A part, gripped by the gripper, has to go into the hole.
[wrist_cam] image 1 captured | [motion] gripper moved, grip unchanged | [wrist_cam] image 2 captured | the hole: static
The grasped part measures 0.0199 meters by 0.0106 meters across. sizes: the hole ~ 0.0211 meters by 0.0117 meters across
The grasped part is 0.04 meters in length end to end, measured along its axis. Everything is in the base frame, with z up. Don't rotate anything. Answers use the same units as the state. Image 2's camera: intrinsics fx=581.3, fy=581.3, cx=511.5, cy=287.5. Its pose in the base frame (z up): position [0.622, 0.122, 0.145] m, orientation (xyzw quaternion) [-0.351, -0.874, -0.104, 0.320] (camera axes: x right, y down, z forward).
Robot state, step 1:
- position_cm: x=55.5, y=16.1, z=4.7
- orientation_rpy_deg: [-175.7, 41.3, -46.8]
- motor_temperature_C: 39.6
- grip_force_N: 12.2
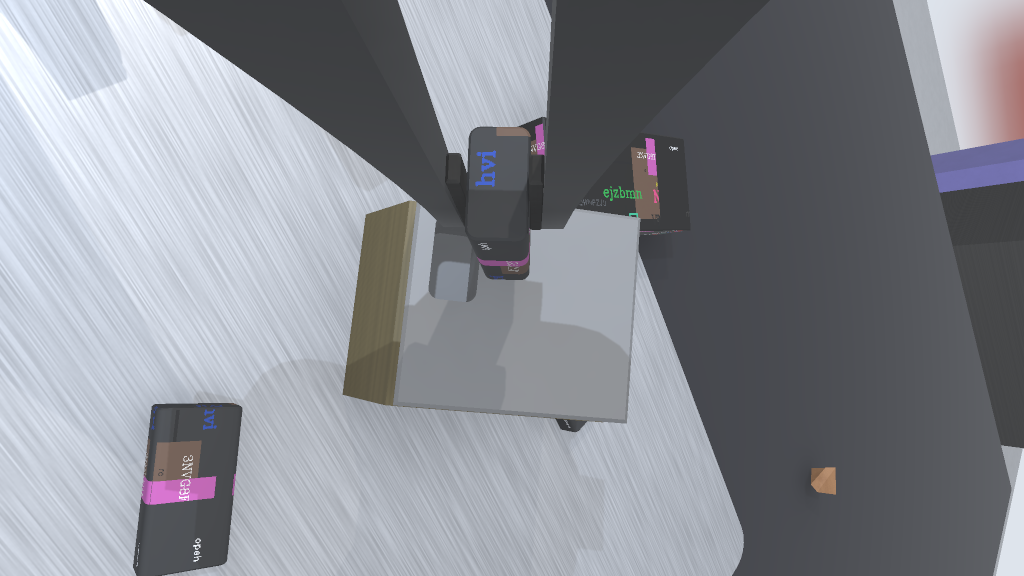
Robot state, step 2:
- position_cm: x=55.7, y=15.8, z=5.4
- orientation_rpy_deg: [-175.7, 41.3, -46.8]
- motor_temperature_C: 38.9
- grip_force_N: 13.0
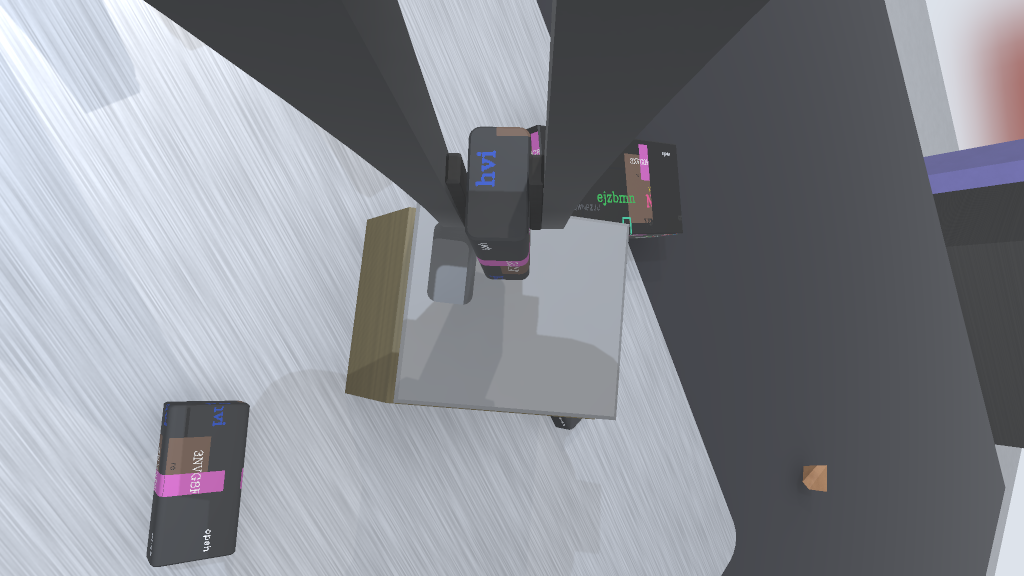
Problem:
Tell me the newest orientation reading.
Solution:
[-175.7, 41.3, -46.8]

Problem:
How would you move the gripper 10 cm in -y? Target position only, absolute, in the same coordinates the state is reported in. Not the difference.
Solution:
x=55.7, y=5.8, z=5.4

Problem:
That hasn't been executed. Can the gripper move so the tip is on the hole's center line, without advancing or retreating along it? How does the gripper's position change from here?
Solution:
x=1.0, y=-0.5, z=-0.5
